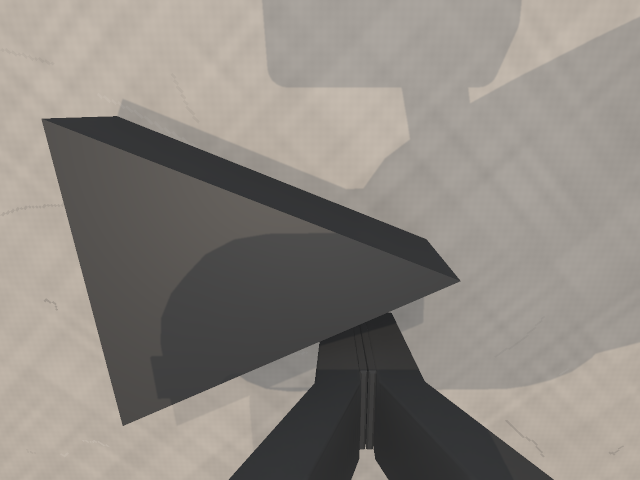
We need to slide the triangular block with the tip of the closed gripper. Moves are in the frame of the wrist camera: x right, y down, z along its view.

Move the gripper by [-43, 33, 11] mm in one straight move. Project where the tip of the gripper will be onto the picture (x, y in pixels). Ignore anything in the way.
[221, 437]

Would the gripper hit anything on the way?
No.
